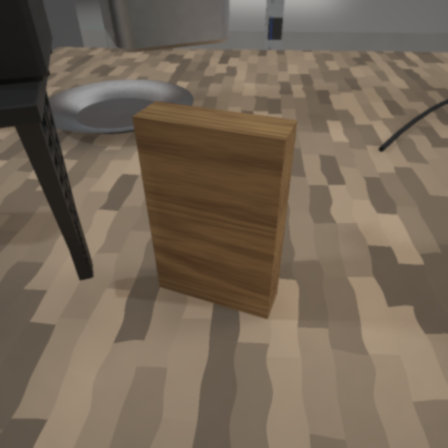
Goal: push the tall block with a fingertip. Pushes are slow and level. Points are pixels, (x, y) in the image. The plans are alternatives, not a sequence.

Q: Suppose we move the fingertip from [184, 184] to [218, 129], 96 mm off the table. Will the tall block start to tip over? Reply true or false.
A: true

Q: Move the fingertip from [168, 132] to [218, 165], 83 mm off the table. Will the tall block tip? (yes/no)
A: yes

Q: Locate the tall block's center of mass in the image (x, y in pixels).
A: [216, 218]
